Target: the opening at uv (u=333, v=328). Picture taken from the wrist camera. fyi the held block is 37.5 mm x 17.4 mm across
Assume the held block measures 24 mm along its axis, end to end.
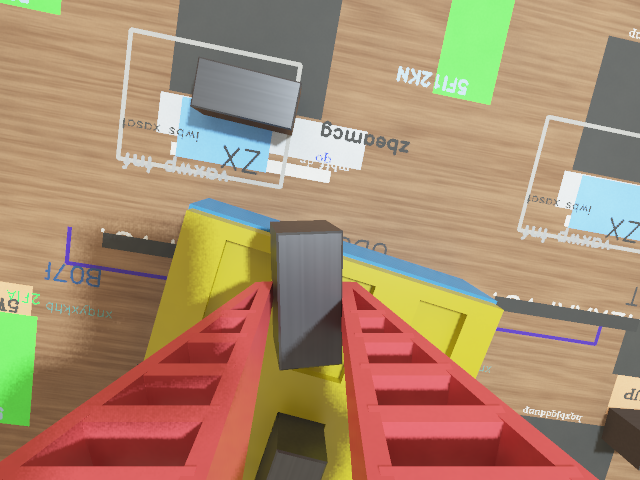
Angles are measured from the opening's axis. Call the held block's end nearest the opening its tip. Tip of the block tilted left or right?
Left

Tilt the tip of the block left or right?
Right

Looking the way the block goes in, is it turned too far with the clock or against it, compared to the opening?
Against it

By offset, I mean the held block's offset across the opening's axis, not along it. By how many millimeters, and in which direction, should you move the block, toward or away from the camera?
23.7 mm away from the camera

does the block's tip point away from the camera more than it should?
no

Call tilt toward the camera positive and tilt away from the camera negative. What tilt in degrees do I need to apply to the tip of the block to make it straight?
-2°

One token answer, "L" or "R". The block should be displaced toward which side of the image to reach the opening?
R
